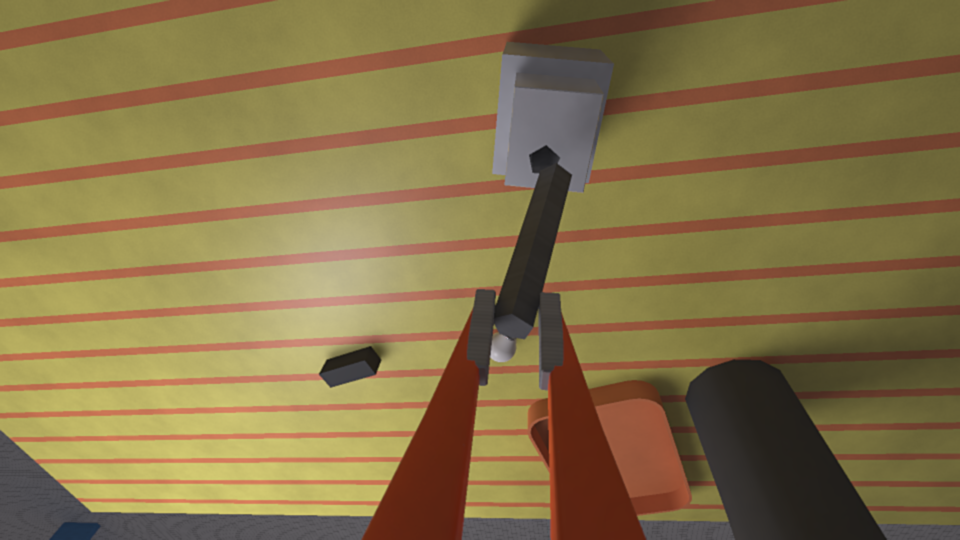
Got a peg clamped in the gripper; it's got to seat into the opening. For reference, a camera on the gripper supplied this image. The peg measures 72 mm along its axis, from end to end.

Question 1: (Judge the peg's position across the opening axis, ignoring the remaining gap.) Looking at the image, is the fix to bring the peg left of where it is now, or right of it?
The fix is to bring it left.
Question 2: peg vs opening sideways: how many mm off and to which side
4.1 mm, right
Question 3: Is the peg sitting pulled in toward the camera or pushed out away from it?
Pushed out away from the camera, 1.2 mm.
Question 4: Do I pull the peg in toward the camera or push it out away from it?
Pull it in toward the camera, 1.2 mm.
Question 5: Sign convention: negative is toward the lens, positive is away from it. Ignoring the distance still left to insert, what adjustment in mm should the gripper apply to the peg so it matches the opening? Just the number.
-1.2
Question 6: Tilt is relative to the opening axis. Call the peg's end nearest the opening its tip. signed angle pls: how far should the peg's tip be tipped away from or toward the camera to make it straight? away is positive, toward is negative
+14°
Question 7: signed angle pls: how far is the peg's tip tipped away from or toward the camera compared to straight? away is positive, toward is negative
-14°
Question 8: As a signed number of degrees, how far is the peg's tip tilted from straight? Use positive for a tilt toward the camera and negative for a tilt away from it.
+14°
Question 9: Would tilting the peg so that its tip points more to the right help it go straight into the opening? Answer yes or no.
no
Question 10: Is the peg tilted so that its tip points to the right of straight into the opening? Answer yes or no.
yes
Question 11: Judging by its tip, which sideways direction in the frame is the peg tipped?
Right
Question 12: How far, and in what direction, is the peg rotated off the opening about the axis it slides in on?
4 degrees counterclockwise
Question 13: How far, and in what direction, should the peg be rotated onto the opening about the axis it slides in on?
4 degrees clockwise
